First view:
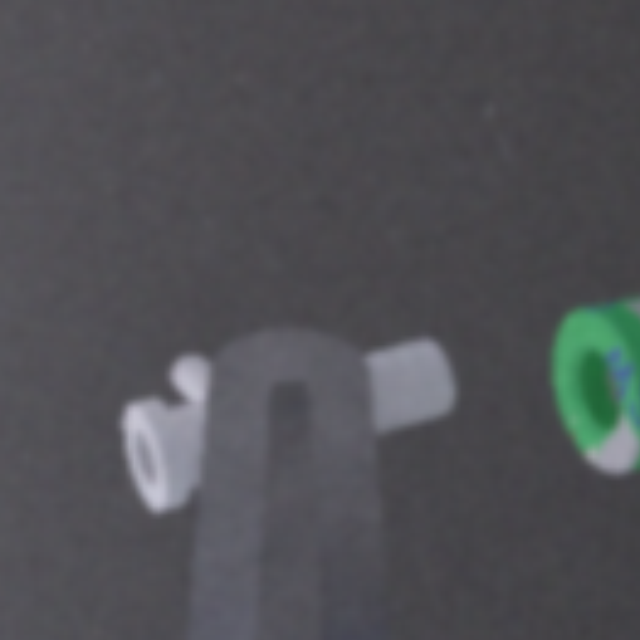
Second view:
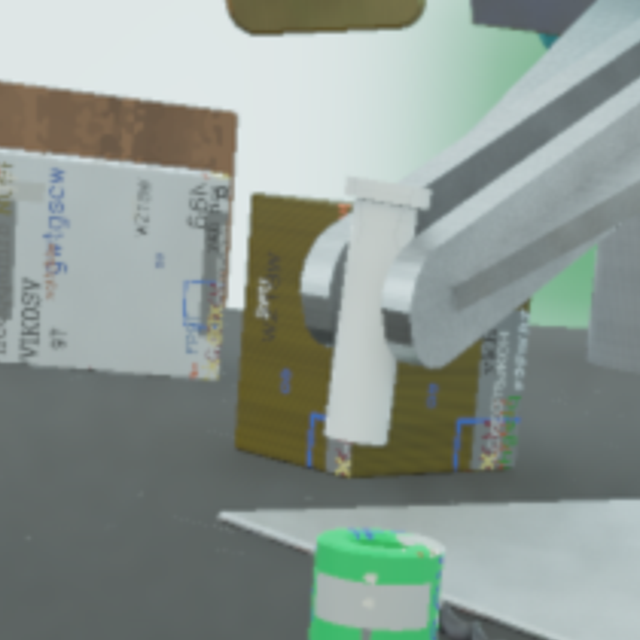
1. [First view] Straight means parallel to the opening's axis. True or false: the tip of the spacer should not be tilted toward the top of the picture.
True

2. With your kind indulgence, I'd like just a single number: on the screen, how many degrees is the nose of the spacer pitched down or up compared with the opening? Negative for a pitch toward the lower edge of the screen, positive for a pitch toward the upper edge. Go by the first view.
+3°

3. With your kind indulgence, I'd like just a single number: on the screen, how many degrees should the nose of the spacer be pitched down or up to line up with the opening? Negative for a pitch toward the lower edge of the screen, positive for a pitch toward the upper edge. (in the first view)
-3°

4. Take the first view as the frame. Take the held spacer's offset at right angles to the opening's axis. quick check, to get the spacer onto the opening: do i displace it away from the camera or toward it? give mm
toward the camera, 5.3 mm

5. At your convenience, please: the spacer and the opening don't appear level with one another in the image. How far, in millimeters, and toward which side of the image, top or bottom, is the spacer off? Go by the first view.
Toward the top, 4.3 mm

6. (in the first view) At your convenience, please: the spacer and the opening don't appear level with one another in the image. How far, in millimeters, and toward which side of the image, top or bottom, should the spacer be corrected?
Toward the bottom, 4.3 mm
